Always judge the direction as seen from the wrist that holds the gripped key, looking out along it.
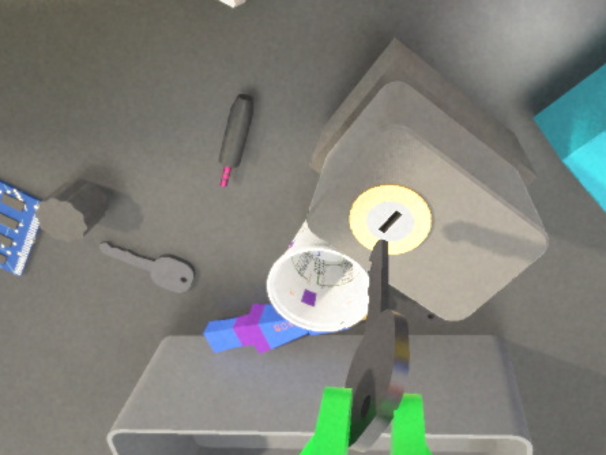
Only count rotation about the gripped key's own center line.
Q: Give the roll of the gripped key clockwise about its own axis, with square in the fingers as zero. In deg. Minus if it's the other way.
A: 24.0
